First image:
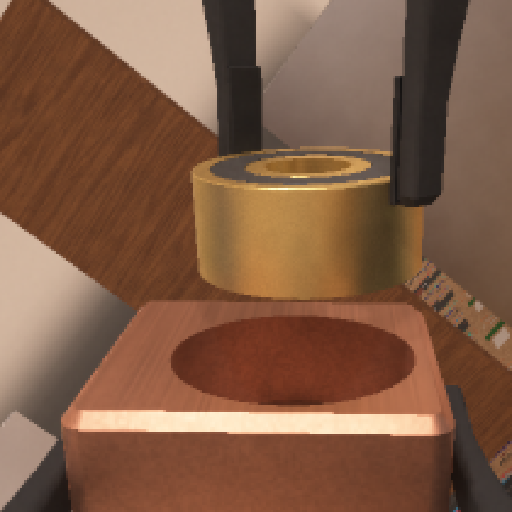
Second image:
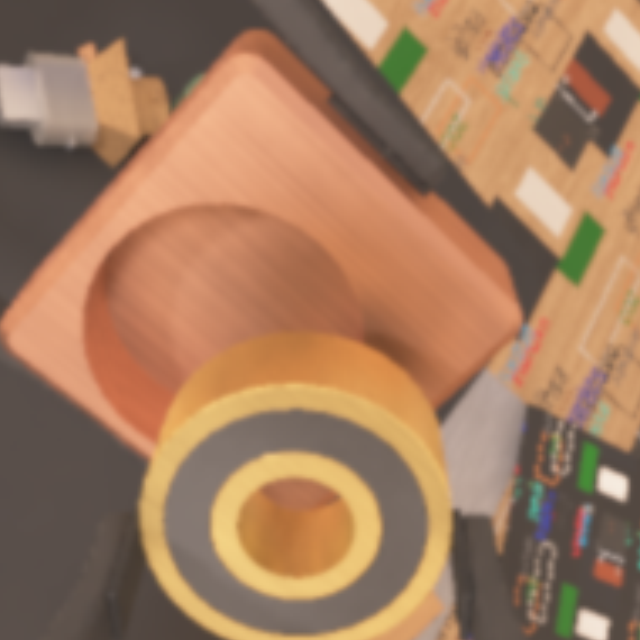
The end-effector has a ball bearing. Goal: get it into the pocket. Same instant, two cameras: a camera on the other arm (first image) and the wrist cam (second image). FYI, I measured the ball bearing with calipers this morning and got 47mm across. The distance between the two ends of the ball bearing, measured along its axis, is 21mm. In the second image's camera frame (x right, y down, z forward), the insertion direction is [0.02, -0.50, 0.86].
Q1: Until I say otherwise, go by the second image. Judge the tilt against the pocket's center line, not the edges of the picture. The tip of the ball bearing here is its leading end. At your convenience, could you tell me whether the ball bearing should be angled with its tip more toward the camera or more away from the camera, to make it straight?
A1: Toward
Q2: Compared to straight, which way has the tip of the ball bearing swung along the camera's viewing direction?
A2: Away from the camera
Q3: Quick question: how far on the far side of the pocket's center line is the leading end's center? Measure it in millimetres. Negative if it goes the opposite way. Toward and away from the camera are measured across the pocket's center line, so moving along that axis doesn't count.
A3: 13.8
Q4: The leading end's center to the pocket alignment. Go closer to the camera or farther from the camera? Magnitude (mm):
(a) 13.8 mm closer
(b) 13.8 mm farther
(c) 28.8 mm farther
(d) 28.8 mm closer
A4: a
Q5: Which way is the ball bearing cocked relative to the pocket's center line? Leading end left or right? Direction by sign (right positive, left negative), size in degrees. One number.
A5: 0
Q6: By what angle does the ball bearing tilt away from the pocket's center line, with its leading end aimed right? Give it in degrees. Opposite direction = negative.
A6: 0
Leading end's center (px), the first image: [310, 263]
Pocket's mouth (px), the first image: [293, 354]
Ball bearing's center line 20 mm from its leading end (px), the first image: [308, 168]
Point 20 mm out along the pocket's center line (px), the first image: [292, 254]
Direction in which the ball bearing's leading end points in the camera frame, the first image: [0.02, 0.92, 0.40]
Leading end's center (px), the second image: [301, 464]
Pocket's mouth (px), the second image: [223, 341]
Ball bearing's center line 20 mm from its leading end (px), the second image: [296, 526]
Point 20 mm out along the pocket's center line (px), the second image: [209, 394]
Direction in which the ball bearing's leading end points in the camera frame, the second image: [0.02, -0.47, 0.88]
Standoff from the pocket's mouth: 12.5 mm
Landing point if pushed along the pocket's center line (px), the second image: [305, 428]
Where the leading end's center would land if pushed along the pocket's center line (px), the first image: [310, 319]
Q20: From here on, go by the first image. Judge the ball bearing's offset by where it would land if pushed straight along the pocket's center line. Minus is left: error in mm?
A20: 3.5 mm
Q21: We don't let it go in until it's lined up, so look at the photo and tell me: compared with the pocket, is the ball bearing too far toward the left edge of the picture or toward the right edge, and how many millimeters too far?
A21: Toward the right edge, 3.5 mm
